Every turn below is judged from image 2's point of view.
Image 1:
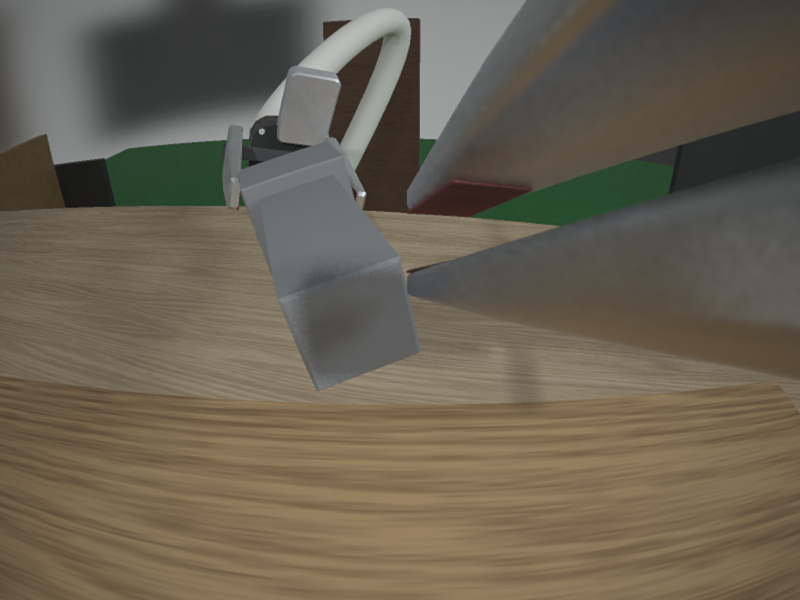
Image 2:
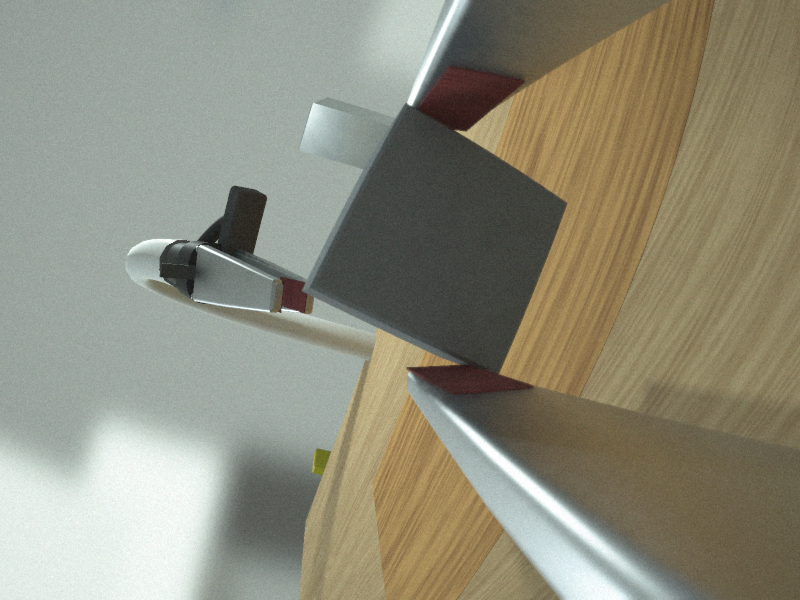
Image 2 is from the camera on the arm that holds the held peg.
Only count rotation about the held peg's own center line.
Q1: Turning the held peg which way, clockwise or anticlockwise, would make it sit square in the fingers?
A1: Anticlockwise
